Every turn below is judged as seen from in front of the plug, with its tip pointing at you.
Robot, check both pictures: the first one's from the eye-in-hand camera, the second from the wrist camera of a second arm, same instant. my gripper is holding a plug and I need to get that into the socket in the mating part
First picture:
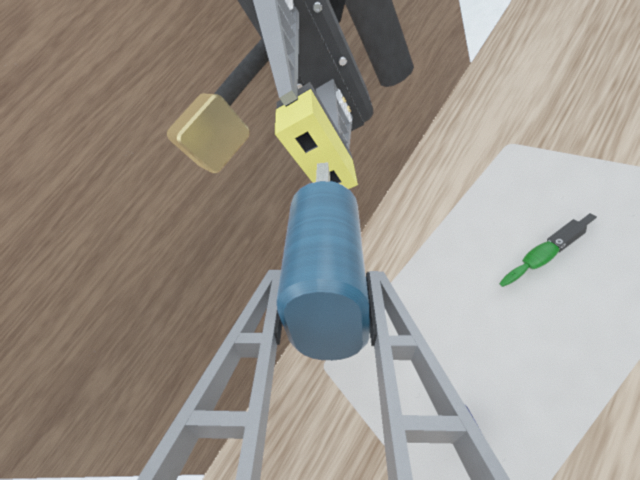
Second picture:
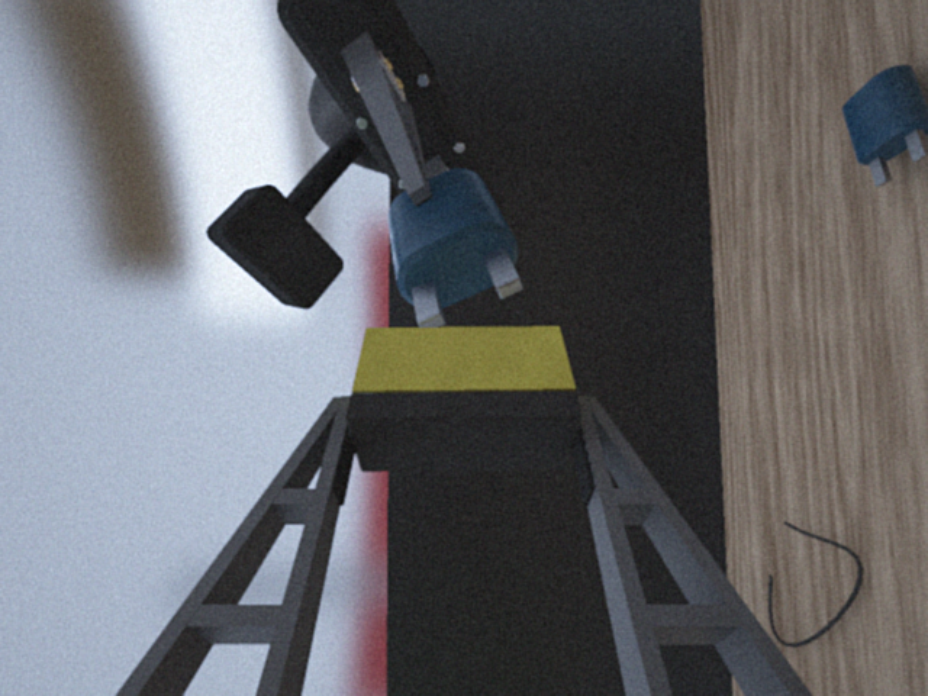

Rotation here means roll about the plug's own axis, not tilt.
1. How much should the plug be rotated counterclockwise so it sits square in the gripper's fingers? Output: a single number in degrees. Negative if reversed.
7
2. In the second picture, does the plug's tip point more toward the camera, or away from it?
Toward
